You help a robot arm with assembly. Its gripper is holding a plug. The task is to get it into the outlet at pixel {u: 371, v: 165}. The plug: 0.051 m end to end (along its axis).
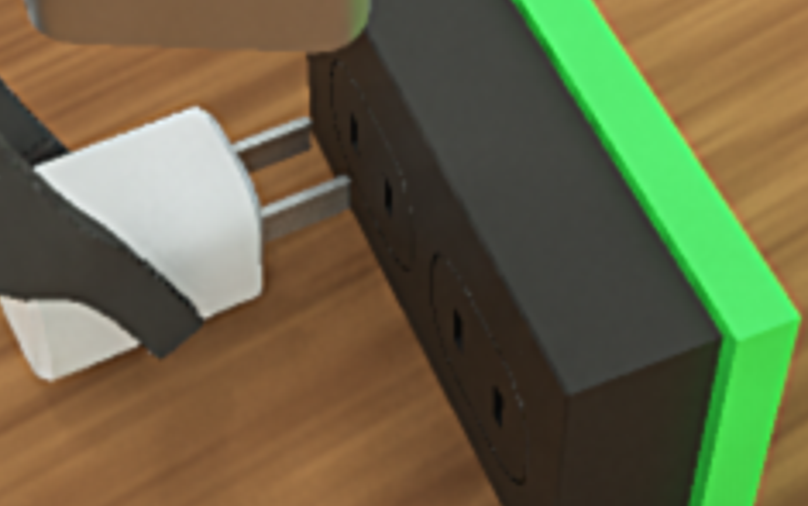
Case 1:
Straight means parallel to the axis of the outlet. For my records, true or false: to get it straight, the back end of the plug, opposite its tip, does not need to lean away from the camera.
False
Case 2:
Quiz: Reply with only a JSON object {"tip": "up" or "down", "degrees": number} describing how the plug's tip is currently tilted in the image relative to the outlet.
{"tip": "up", "degrees": 3}
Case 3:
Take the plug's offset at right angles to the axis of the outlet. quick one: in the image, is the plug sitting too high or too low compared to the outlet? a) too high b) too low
a
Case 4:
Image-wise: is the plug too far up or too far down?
Too far up
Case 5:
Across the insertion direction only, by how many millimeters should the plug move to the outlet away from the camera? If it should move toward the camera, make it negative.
-13.3 mm
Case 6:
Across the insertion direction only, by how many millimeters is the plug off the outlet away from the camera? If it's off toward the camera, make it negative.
+13.3 mm
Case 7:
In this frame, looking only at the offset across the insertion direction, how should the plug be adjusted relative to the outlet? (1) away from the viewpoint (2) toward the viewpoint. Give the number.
2
